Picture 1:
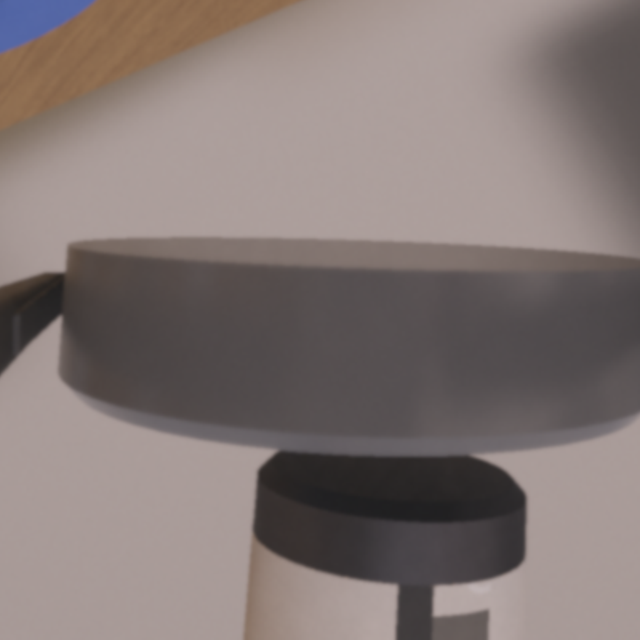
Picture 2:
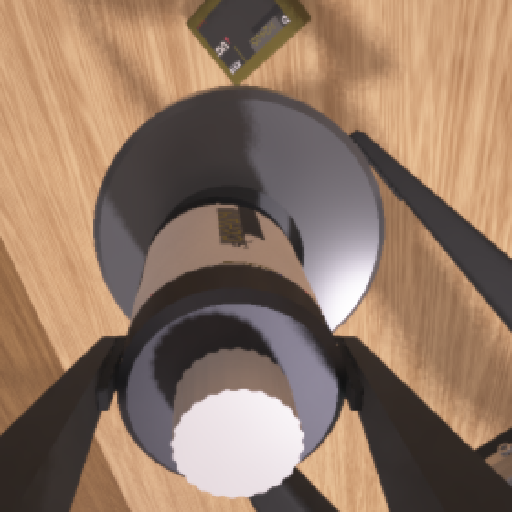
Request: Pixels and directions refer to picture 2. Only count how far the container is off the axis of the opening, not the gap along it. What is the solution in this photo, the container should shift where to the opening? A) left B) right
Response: B
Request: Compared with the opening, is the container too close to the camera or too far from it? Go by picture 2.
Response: Too close
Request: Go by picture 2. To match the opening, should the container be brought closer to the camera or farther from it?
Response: Farther
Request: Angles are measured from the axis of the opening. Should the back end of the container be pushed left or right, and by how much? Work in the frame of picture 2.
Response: Left, 3°
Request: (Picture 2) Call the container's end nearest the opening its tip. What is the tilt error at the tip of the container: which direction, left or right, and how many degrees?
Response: Left, 3°
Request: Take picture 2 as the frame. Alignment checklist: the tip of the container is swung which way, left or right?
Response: left
